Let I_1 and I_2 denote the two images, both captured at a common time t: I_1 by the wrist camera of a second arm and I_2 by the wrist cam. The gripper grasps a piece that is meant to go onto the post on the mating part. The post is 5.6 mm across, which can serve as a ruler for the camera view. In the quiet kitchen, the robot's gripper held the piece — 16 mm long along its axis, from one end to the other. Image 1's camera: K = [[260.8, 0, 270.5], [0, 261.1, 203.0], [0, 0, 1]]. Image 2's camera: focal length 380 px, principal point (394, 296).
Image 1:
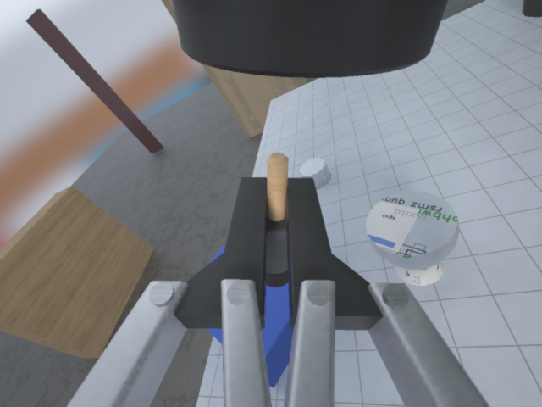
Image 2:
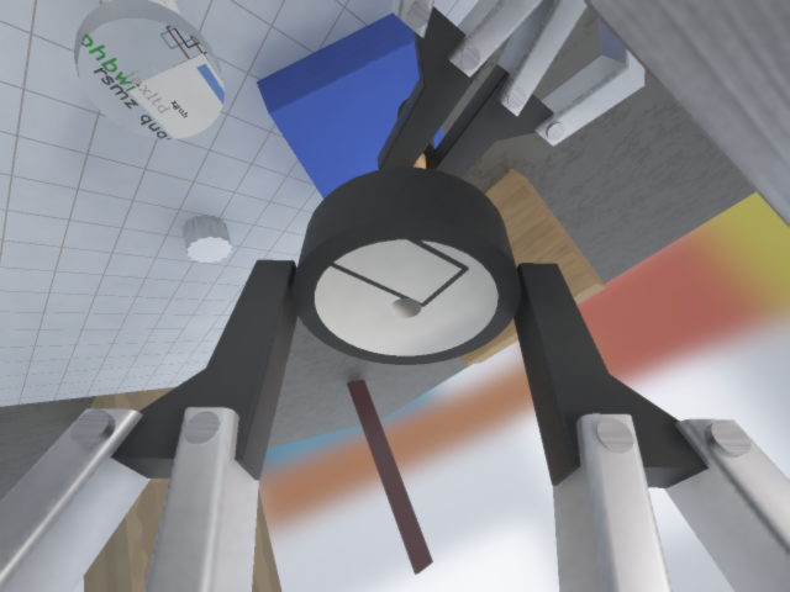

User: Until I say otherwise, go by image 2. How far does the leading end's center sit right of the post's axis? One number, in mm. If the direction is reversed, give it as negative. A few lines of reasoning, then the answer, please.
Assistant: Leading end at (405, 254), post at (417, 199)
Gap along the axis ≈ 24.3 mm
Pushed straight on, it lands at (405, 191)
Its miss has a component of 12.1 px left
Scale that way ≈ 3.7 px/mm
Offset = 12.1 / 3.7 = 3.3 mm
So: -3.3
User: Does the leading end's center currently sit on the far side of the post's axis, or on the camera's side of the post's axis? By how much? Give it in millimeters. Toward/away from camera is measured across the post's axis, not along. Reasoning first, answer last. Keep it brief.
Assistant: Image 2: leading end at (405, 254), post at (417, 199)
Image 1: leading end at (301, 45), post at (277, 155)
Let g be the gap along the axis, d the offset away from image 2's camera, and s the offset to the right in image 2
s ≈ -3.3 mm
In image 2 it looks 12.0 mm out along the axis: 0.58 g + 0.81 d + 0.02 s = 12.0
In image 1 it looks 21.0 mm out along the axis: 0.86 g + 0.4 d - 0.31 s = 21.0
Solving: g = 24.4 mm, d = -2.6 mm
So: camera's side, 2.6 mm
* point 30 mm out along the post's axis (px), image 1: (280, 9)
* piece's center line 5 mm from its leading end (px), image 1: (303, 13)
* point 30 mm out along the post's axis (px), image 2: (420, 279)
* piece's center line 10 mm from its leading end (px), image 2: (405, 287)
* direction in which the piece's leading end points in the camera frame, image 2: [0.01, -0.76, 0.65]
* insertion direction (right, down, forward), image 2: [0.02, -0.76, 0.65]
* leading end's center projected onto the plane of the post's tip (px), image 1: (294, 155)
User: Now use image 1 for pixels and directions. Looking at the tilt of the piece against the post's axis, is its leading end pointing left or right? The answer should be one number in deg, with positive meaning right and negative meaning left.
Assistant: 0
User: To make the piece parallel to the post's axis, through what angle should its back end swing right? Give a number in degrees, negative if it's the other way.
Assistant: 0
